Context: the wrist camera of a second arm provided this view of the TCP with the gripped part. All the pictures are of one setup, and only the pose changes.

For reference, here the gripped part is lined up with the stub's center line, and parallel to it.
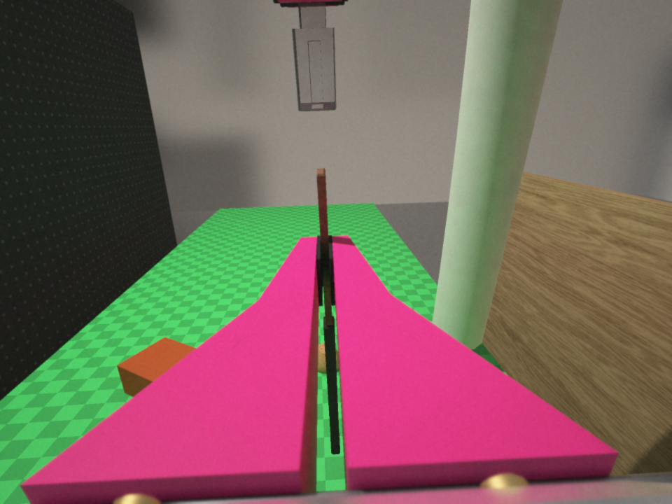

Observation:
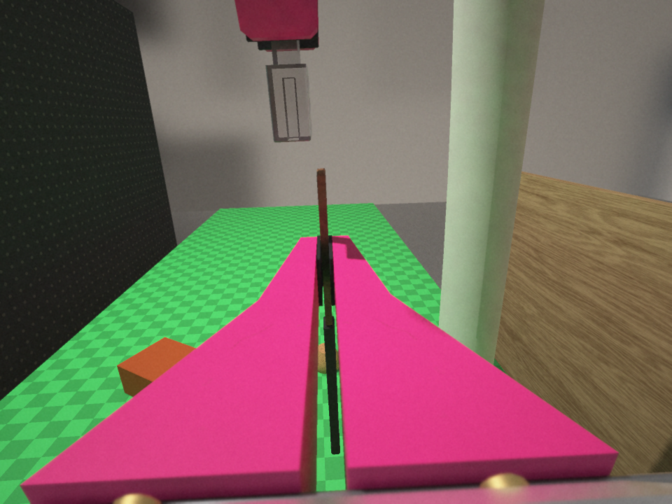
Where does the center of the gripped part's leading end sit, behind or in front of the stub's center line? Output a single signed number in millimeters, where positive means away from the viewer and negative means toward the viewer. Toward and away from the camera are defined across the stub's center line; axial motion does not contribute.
-2.1
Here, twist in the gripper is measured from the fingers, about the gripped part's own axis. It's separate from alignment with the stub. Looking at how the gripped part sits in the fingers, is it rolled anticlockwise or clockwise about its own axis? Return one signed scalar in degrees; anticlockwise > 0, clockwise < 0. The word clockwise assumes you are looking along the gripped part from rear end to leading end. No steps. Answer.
0
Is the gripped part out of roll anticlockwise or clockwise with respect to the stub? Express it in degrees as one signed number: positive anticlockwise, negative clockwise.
0
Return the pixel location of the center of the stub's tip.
x=320, y=170
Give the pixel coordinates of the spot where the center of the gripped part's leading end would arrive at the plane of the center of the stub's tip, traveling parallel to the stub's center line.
x=297, y=174

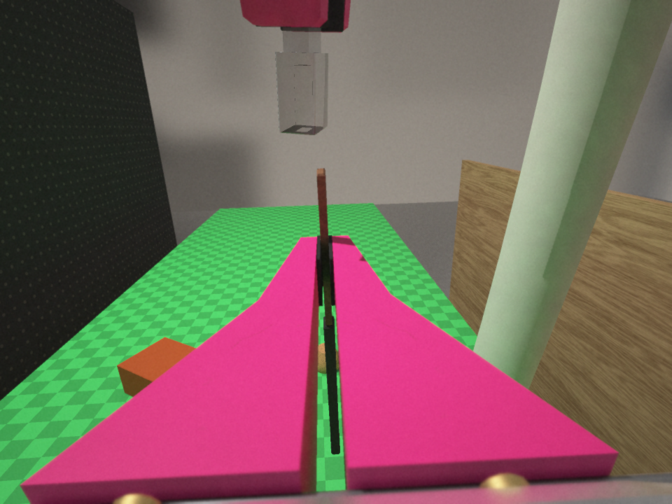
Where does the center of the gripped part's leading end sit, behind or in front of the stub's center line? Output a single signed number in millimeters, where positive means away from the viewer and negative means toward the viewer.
-4.8
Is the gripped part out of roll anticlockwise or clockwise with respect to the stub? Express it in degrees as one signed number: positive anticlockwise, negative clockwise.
-15
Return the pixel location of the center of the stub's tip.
x=320, y=170
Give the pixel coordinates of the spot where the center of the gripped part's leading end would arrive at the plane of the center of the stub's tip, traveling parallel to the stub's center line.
x=307, y=177

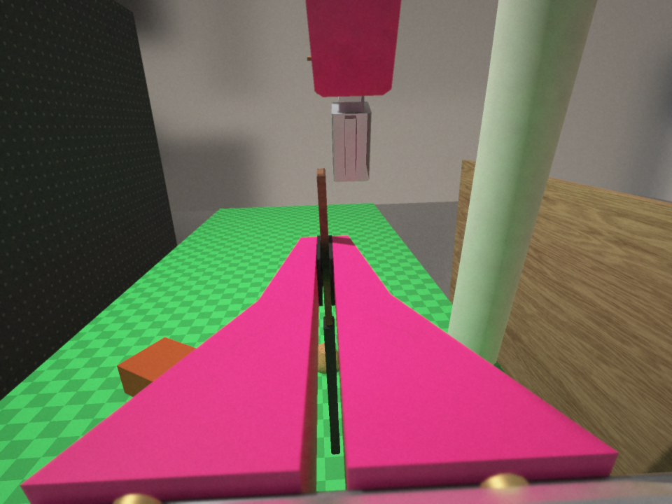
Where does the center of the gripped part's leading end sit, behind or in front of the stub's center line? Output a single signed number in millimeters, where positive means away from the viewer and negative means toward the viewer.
-4.6
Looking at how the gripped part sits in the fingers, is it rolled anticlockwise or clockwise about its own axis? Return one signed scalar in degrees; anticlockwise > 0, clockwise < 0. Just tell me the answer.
0
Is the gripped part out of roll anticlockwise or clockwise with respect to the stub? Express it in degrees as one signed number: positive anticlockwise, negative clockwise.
-2
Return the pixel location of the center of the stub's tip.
x=320, y=170
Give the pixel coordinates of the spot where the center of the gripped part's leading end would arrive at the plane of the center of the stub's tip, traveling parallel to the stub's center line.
x=350, y=175

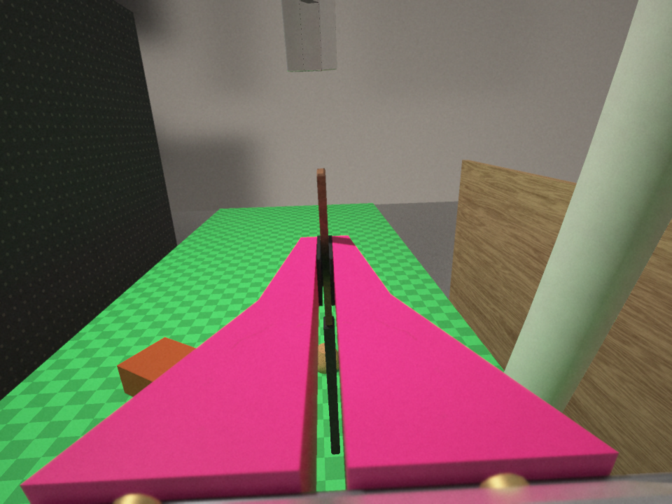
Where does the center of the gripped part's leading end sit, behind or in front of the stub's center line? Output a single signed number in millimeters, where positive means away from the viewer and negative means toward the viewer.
3.9
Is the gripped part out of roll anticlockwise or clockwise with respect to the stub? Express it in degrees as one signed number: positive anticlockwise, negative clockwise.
-20
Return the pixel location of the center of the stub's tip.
x=320, y=170
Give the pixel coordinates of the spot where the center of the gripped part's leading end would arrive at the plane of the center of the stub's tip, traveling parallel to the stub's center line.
x=318, y=166
